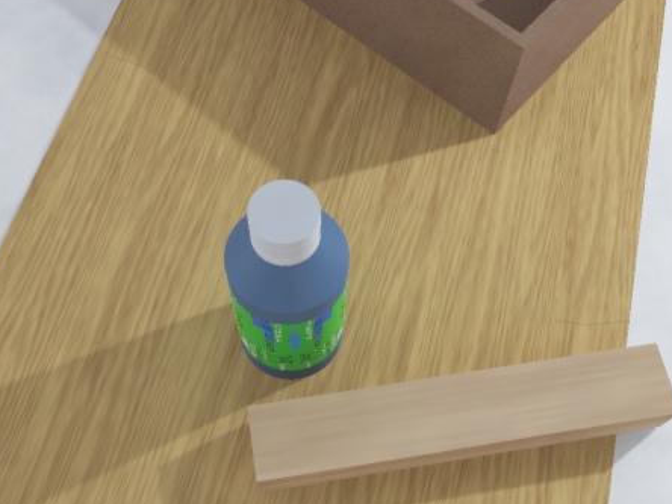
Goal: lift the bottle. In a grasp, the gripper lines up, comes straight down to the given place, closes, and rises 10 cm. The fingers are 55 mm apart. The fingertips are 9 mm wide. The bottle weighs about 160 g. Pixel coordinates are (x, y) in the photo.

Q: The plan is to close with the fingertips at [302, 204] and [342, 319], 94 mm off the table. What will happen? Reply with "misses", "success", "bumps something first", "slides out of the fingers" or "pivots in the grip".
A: bumps something first
